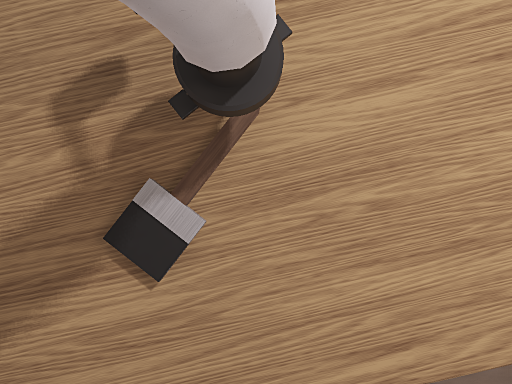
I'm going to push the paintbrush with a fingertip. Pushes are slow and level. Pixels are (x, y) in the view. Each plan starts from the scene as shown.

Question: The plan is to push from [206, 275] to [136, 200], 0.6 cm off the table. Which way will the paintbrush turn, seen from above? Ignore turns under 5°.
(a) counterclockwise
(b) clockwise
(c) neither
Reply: b

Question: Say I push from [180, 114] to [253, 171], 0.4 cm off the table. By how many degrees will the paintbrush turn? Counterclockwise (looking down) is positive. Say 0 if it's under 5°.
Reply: -32

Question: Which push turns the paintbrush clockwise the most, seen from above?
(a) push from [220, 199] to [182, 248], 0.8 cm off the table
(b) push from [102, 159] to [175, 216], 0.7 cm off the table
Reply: (a)

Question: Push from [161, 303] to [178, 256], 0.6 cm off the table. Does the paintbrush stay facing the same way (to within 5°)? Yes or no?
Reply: Yes

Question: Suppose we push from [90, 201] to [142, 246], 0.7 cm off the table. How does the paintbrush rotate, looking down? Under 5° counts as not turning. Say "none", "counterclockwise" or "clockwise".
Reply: counterclockwise

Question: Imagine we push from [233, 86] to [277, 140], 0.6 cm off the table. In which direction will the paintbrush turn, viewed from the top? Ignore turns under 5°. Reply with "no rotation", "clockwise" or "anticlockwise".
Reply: clockwise
